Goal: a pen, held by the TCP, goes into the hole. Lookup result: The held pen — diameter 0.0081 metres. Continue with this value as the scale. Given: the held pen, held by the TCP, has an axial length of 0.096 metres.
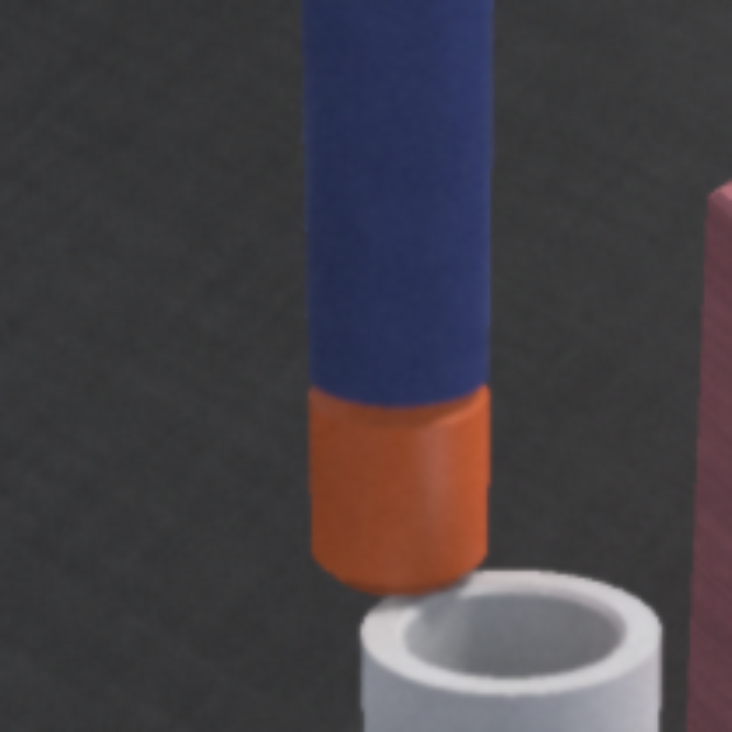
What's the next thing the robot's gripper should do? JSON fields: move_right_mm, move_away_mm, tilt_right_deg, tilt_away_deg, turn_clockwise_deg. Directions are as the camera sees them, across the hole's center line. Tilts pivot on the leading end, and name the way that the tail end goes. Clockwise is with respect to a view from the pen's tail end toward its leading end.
{"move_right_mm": 5.0, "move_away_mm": -6.6, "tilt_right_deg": -1, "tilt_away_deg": 3, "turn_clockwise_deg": 0}
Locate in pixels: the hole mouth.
(511, 629)
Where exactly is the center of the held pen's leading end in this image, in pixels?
(399, 567)
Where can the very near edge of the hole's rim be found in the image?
(514, 675)
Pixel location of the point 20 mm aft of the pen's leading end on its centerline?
(397, 150)
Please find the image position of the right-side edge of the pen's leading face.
(464, 567)
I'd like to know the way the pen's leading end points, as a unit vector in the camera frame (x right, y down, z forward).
[-0.01, 0.91, 0.42]
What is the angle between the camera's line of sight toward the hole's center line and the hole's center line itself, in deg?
65.7 degrees
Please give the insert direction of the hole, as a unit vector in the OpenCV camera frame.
[0.00, 0.93, 0.37]
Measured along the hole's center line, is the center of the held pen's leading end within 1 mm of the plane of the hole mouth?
Yes
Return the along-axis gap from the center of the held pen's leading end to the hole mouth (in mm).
0.3 mm
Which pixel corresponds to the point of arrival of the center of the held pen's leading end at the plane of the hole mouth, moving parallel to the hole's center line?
(399, 572)
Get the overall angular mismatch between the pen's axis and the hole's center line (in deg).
2.9 degrees
